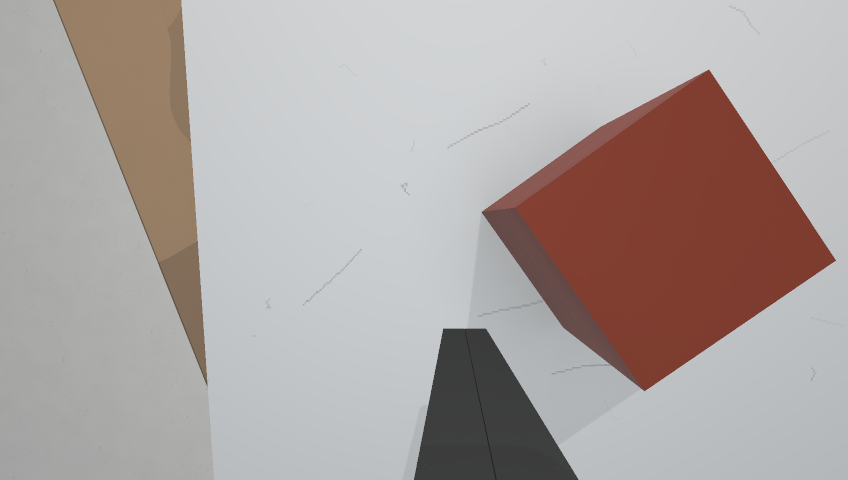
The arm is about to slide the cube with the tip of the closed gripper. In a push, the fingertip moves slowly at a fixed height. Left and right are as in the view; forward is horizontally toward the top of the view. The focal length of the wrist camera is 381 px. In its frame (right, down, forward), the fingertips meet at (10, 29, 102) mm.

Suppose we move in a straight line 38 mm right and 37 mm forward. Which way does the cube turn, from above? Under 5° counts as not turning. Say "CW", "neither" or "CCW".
CW

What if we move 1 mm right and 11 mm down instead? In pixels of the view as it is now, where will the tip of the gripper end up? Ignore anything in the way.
(463, 336)

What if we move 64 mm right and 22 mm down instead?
(652, 325)
